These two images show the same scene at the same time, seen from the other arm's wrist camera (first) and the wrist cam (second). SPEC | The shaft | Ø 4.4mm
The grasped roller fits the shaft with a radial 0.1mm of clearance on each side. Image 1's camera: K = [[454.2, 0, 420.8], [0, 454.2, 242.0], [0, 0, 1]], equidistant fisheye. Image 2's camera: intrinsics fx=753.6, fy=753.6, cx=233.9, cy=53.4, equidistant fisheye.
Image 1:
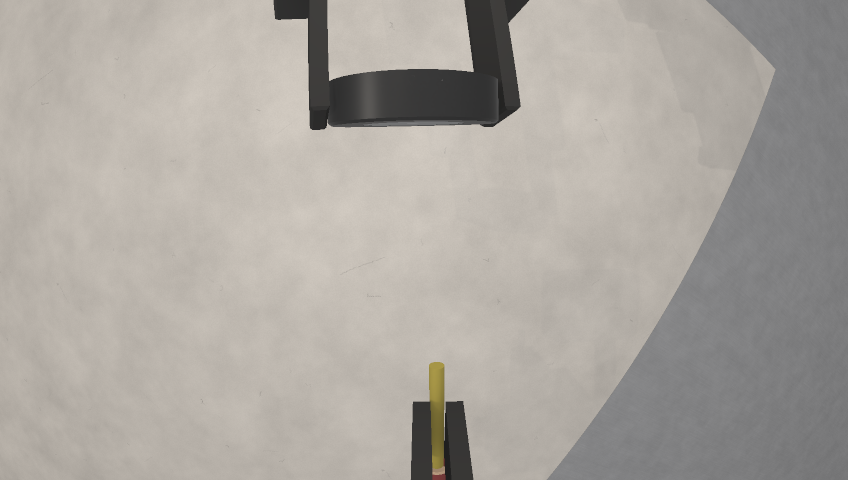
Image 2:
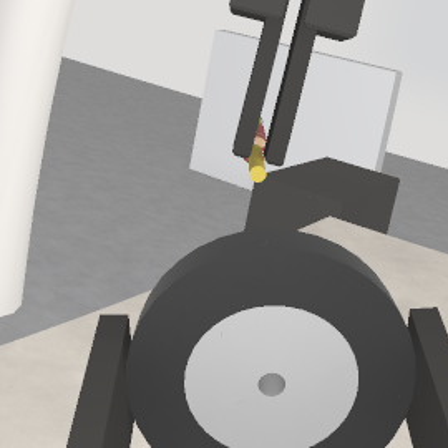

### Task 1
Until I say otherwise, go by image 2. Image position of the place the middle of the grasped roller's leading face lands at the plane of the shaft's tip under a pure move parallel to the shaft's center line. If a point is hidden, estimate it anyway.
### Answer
x=259, y=250
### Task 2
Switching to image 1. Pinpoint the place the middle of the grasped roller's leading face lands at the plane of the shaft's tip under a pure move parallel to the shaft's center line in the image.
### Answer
x=417, y=335
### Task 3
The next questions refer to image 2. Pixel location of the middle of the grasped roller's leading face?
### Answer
x=269, y=354
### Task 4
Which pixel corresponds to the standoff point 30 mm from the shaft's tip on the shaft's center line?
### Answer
x=261, y=200
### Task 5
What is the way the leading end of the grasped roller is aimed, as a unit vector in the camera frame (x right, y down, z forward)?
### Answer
[0.00, -0.05, 1.00]
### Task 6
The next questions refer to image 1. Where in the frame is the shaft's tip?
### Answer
x=436, y=365
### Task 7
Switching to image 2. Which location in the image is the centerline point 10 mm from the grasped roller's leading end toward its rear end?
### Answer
x=271, y=378
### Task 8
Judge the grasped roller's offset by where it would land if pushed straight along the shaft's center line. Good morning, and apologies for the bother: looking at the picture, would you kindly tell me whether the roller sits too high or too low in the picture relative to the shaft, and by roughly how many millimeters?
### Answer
Too low, by 21 mm
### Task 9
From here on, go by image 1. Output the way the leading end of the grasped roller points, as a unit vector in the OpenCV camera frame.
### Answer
[0.02, 0.97, 0.22]
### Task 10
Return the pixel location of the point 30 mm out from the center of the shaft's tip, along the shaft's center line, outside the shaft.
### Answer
x=436, y=264
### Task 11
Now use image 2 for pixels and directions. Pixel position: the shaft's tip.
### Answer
x=257, y=174
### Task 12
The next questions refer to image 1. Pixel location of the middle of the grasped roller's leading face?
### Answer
x=413, y=123
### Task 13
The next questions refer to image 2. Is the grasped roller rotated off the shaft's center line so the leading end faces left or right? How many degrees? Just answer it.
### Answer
0°
